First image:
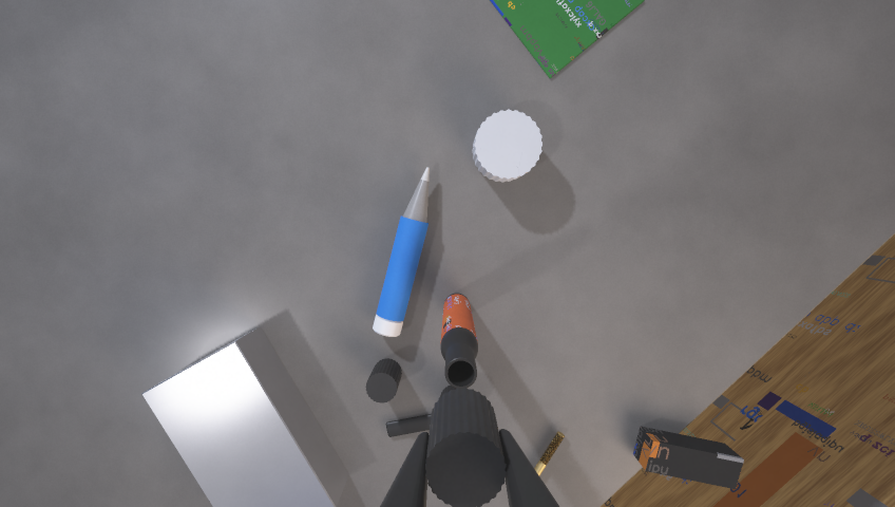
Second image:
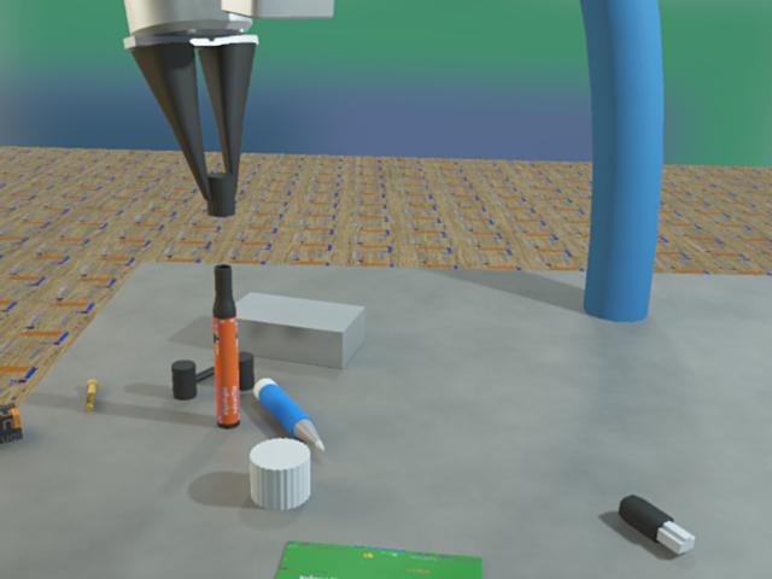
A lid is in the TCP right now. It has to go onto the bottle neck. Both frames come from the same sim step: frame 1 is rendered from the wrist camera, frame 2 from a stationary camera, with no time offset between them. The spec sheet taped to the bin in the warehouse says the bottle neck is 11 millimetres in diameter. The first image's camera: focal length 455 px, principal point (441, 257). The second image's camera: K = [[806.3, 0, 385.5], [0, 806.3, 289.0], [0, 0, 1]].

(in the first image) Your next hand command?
It's lined up and straight, so guide it straight on.
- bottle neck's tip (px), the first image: (461, 373)
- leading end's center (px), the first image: (463, 419)
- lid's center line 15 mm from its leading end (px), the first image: (464, 448)
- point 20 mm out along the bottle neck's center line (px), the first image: (462, 397)
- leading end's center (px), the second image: (221, 213)
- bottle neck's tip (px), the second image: (222, 266)
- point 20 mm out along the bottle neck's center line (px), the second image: (221, 236)
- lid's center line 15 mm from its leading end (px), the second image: (220, 190)
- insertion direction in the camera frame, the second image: [-0.03, 0.94, 0.33]
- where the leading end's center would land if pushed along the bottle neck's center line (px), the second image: (223, 266)
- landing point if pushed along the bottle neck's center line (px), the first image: (460, 373)
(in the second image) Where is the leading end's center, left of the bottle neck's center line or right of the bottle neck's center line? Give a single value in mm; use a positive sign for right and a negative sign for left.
0.3
